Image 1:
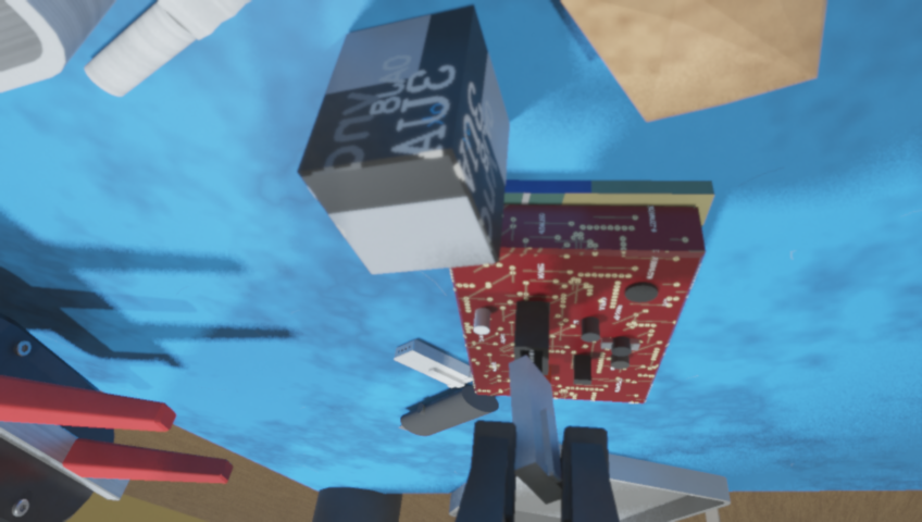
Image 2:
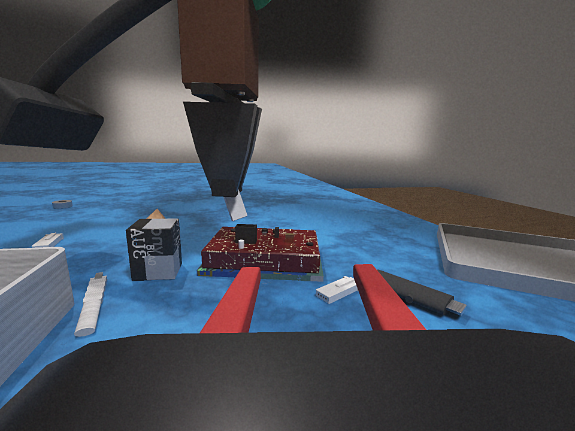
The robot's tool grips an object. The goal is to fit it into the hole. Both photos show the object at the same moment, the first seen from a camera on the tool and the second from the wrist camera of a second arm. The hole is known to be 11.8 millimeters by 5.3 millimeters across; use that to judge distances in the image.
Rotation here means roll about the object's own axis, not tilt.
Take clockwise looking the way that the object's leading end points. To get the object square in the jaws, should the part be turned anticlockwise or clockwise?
clockwise
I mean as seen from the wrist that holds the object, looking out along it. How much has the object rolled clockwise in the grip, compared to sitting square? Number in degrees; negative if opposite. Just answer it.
-31
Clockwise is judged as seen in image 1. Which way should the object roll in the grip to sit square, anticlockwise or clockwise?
clockwise
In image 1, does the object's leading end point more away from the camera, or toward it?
away
